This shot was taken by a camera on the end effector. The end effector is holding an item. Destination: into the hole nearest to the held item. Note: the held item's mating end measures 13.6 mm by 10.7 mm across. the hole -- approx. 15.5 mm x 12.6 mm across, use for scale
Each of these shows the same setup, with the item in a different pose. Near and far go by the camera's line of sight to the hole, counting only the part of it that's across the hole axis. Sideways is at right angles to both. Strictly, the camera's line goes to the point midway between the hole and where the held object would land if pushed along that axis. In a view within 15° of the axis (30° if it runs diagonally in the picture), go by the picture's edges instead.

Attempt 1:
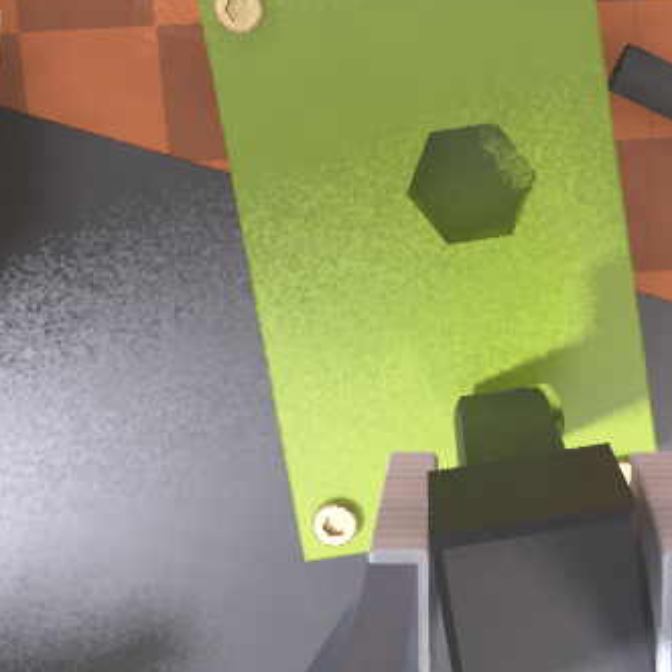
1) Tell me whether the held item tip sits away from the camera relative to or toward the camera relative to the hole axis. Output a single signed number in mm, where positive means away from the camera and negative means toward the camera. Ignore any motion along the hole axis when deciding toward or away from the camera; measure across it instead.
-1.6

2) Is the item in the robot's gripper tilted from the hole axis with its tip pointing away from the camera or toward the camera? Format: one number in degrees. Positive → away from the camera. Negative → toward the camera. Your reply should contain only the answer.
0

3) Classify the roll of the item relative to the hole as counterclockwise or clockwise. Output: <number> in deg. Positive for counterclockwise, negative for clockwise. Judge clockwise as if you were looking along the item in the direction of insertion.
0

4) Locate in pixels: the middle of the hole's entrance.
(509, 422)

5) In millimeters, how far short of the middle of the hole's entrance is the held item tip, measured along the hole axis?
3.3 mm

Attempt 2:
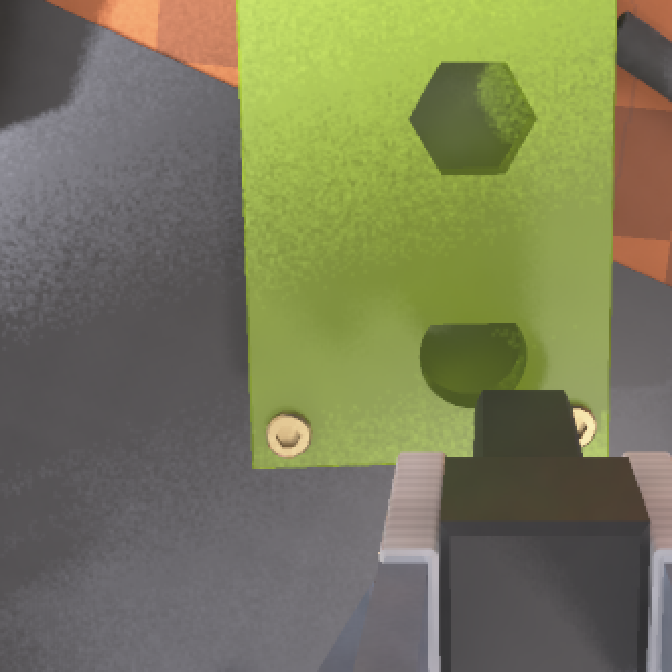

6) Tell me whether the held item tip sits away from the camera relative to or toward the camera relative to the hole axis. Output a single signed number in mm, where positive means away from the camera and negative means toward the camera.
+7.8

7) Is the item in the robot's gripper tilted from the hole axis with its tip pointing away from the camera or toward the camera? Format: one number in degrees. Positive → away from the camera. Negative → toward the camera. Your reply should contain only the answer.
+2

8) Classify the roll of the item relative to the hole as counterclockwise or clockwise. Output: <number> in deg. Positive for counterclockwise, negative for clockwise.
0

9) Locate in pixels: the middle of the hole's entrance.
(473, 356)

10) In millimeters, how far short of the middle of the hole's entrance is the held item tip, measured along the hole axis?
10.2 mm

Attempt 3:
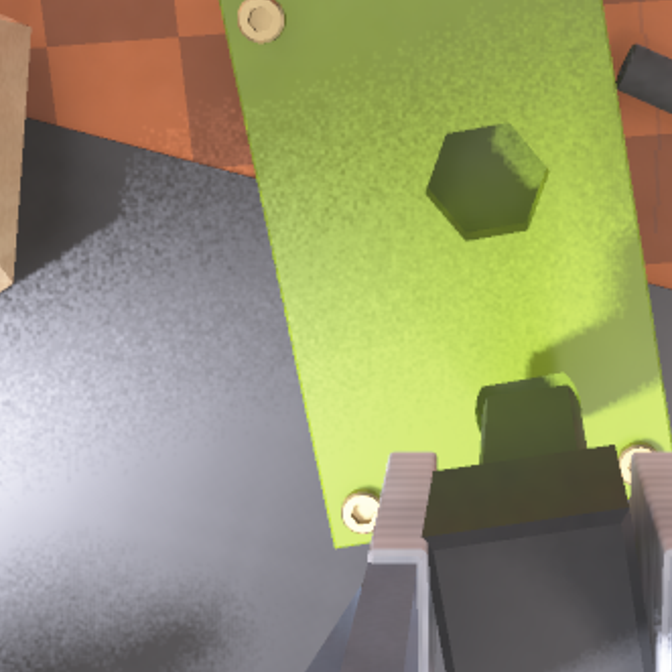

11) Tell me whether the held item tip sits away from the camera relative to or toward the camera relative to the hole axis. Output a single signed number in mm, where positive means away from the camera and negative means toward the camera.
-2.4

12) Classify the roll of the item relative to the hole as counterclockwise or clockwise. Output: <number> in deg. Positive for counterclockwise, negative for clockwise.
-1

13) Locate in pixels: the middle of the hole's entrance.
(528, 411)

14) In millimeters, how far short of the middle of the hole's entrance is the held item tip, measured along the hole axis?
10.9 mm

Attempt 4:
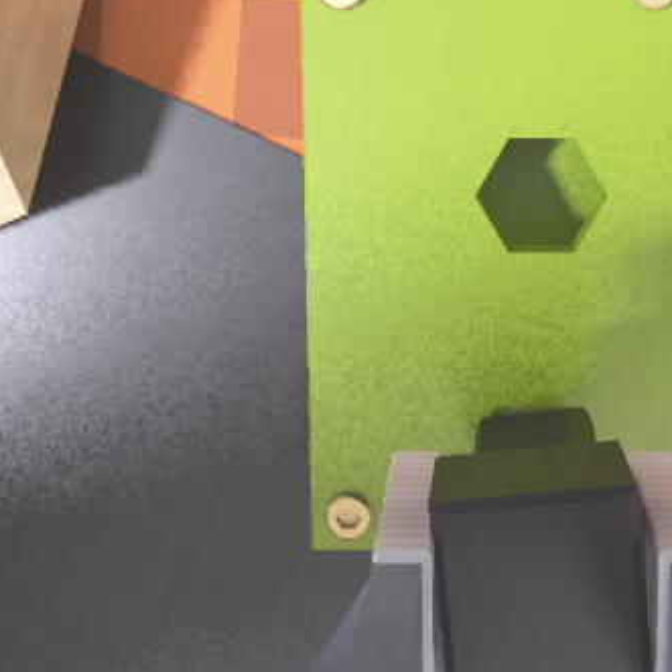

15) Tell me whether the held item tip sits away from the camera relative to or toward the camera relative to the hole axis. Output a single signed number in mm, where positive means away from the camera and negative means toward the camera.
-0.5

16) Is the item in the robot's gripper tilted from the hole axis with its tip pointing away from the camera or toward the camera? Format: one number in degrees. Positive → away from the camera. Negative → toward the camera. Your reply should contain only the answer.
+3

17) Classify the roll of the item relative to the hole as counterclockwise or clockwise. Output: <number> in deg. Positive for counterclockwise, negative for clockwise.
+5

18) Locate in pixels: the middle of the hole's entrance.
(539, 440)

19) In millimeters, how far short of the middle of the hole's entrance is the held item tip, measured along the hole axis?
0.9 mm

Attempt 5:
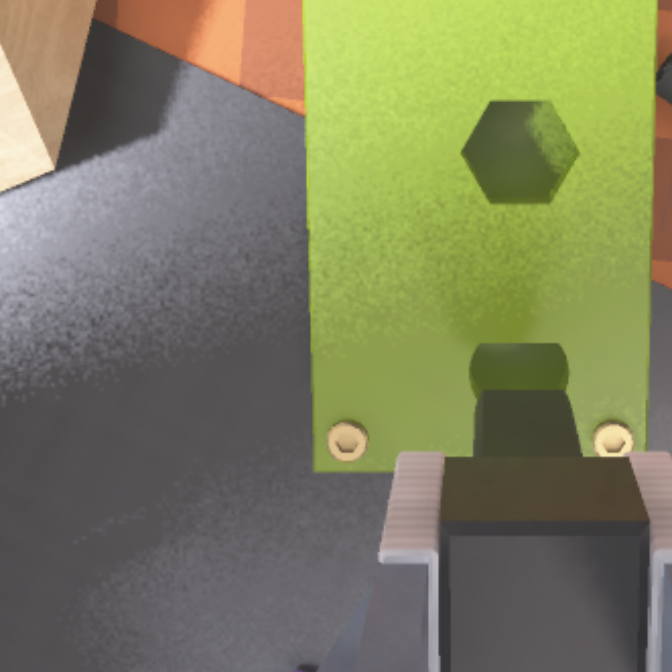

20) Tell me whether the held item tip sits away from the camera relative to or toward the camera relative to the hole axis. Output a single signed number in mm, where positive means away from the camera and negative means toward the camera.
0.0

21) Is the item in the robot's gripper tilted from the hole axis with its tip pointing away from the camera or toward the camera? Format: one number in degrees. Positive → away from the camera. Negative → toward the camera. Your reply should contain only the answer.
0

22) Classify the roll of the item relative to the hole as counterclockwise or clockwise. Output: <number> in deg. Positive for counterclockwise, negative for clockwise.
0

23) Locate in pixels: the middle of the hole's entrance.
(519, 373)

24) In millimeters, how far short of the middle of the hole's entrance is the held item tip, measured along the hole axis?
23.0 mm

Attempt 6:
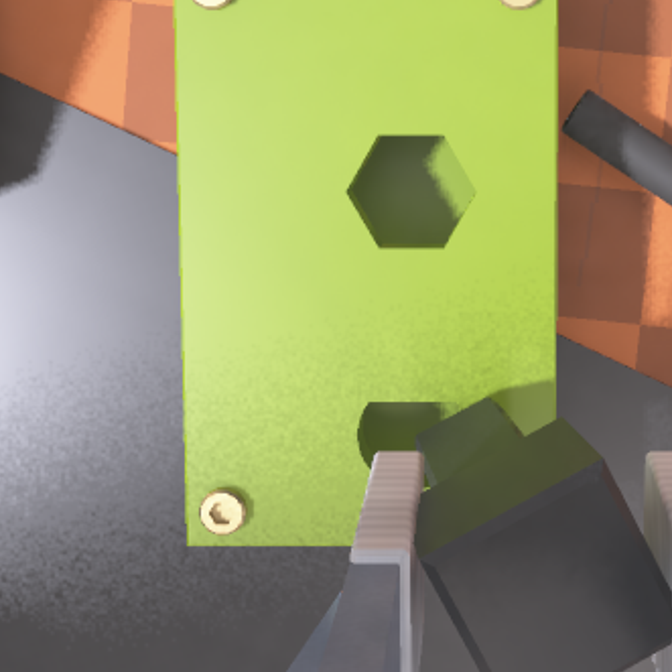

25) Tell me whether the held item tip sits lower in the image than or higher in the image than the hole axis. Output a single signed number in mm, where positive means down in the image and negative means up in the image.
-0.1

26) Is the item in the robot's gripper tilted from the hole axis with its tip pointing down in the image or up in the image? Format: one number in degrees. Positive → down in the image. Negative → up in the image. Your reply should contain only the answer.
0

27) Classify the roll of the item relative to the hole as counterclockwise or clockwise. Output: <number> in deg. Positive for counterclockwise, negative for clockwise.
+27

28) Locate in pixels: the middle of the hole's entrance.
(412, 435)

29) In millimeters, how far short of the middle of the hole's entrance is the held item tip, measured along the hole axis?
Can't tell exactly from nearly end-on: roughly 0 to 7 mm. A look from the side would help.

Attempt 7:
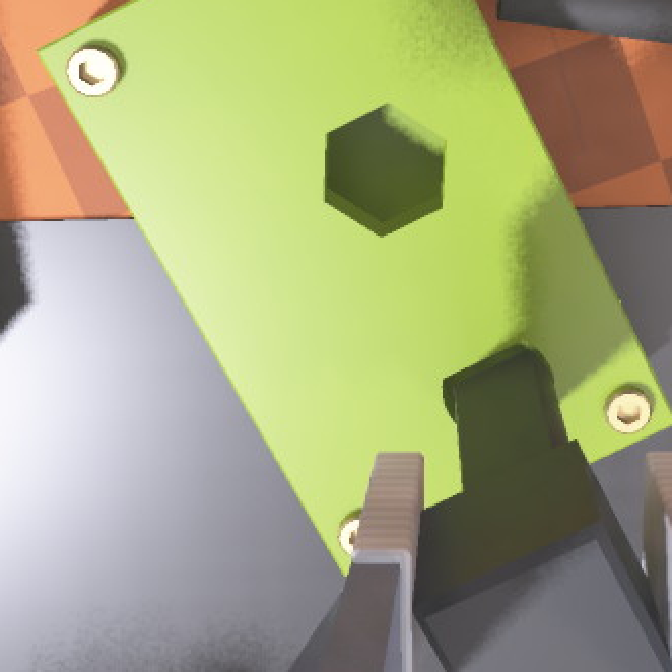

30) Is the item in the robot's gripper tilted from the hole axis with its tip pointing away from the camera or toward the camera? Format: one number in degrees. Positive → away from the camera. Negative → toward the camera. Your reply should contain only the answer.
0

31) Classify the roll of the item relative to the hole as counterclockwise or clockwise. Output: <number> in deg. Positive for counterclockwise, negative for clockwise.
0

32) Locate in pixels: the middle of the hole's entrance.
(498, 389)

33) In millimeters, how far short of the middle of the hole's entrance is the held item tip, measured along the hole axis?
0.2 mm
